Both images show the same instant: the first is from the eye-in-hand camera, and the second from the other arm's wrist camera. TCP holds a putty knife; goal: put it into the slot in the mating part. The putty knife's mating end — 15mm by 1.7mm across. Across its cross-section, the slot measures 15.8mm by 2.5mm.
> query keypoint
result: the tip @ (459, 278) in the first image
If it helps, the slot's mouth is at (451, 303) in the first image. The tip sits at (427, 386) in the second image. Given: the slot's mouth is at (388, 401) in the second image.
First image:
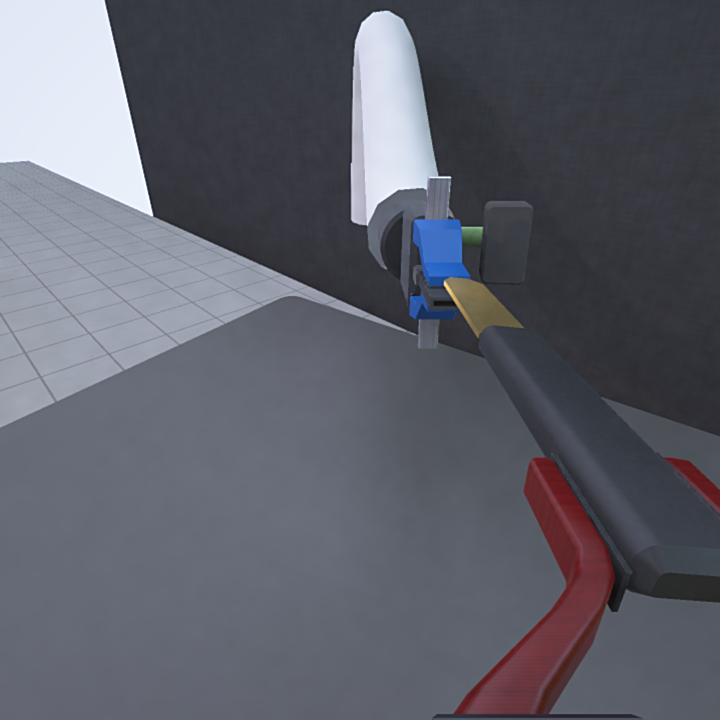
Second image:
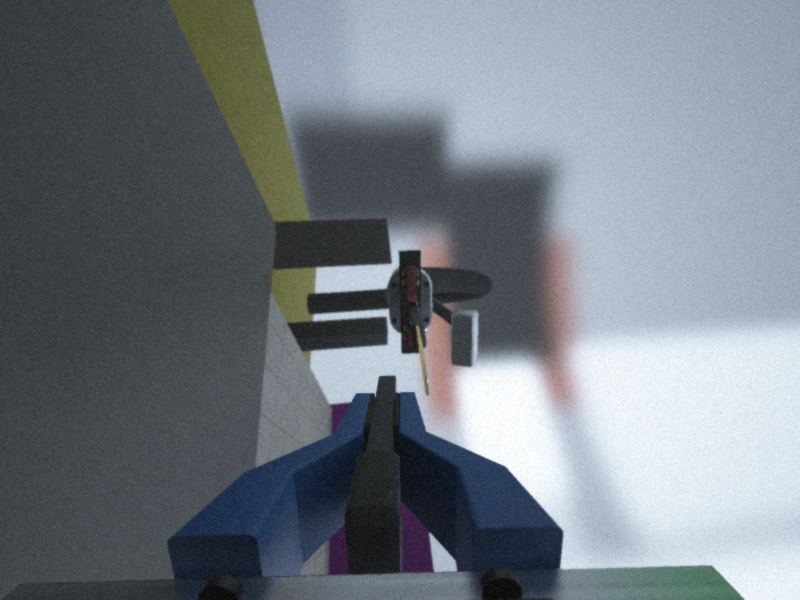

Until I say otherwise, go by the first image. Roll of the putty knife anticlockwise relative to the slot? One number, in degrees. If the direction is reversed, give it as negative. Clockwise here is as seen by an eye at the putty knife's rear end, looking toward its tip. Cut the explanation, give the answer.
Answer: -6
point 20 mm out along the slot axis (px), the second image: (390, 376)
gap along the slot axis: 1.1 cm
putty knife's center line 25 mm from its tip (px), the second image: (422, 361)

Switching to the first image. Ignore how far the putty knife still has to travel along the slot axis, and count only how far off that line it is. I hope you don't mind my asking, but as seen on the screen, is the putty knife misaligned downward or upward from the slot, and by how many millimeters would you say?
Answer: Upward, 14 mm

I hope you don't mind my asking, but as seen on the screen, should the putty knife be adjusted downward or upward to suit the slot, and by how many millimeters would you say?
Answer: Downward, 14 mm
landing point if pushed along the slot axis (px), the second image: (429, 401)

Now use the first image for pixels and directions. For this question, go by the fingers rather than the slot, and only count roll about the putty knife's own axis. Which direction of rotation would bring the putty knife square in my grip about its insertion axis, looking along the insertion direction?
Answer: Counterclockwise

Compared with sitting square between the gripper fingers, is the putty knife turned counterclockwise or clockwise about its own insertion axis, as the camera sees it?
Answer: Clockwise
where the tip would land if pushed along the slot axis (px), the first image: (453, 272)
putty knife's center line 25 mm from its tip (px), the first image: (474, 297)

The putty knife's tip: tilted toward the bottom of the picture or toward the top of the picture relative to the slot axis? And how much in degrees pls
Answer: 0°
